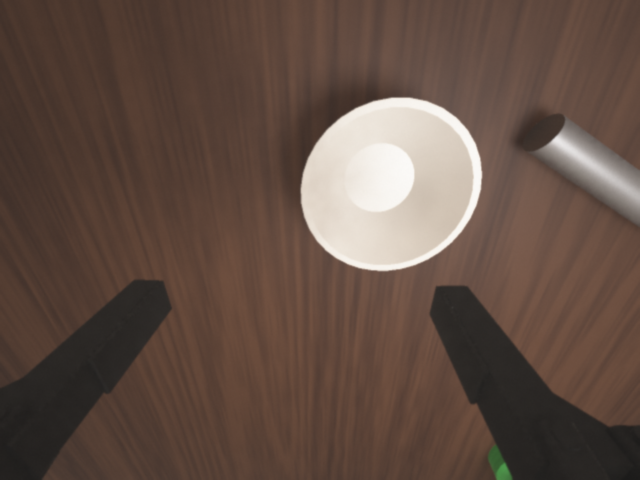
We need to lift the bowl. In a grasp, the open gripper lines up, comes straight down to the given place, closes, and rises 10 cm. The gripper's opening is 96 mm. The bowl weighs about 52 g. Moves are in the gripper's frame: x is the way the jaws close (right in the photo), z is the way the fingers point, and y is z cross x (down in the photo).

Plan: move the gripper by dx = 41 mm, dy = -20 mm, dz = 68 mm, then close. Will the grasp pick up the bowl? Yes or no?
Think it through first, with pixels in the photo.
Open fingertips: (296, 187) and (475, 189)
Their height above the table: 23 mm
Way in: clear.
The fingers overlap it by 13 mm from their tips.
Width at the pads: 87 mm
Once gripped, the pads press on it head-on.
Weight: about 52 g
Center of mass: (382, 185), 3 mm horizontally from the middle of where it's gripped
The pads can hold that.
Answer: Yes

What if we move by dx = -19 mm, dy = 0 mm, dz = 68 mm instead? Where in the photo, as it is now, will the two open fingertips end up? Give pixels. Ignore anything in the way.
(195, 220) and (360, 222)

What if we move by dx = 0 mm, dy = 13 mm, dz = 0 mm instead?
(176, 320) and (425, 326)

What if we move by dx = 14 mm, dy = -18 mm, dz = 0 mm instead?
(194, 251) and (484, 256)

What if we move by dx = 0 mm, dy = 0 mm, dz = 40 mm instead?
(209, 243) and (405, 246)

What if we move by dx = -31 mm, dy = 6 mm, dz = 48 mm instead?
(161, 245) and (341, 247)

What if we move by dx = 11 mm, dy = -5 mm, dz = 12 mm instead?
(208, 266) and (453, 270)

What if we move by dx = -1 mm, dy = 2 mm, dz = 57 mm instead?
(221, 232) and (396, 234)

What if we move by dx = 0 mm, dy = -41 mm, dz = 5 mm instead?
(143, 180) and (452, 183)
